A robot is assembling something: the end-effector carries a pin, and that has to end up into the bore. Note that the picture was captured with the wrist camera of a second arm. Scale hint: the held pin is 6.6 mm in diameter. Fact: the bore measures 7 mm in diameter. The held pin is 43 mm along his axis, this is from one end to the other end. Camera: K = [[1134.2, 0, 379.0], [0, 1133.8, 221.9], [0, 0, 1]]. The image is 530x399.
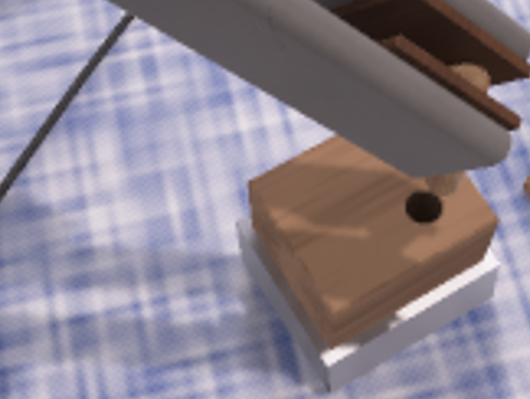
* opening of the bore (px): [424, 206]
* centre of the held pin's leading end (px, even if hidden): [442, 180]
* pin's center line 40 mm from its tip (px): [466, 86]
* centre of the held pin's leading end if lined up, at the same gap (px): [429, 183]
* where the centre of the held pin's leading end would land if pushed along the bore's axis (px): [436, 203]
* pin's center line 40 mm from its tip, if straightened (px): [472, 65]
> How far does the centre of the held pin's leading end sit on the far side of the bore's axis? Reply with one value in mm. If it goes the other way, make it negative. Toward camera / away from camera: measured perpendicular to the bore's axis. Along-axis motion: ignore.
1
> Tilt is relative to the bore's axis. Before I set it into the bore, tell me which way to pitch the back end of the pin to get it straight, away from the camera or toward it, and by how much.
Away from the camera by 5.4°
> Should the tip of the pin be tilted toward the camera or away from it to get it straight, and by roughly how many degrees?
Toward the camera, 5.4°
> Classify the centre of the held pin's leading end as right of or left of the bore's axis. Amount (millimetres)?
right, 2 mm
